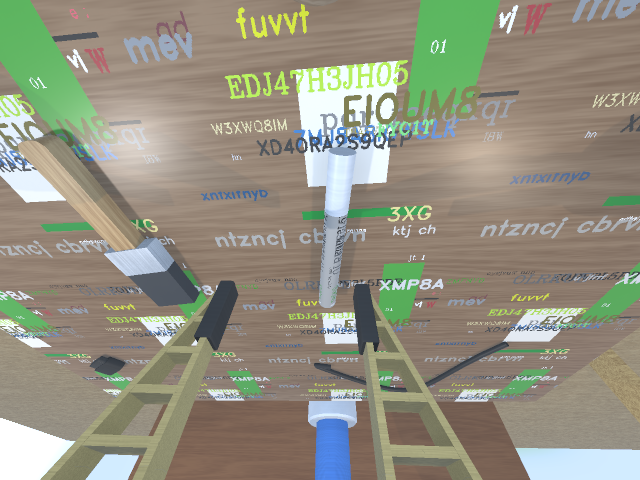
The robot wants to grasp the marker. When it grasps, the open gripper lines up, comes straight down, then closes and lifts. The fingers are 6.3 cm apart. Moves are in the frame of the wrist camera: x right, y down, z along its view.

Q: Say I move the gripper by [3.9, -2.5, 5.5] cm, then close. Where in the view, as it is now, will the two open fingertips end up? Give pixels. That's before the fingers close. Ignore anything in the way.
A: [312, 240] and [394, 242]

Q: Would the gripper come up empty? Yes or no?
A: No

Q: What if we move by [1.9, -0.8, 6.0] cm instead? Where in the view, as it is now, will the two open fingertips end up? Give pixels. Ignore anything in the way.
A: [288, 261] and [366, 263]

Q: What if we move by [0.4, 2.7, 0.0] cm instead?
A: [244, 337] and [361, 340]

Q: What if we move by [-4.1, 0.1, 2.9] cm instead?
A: [191, 280] and [285, 283]
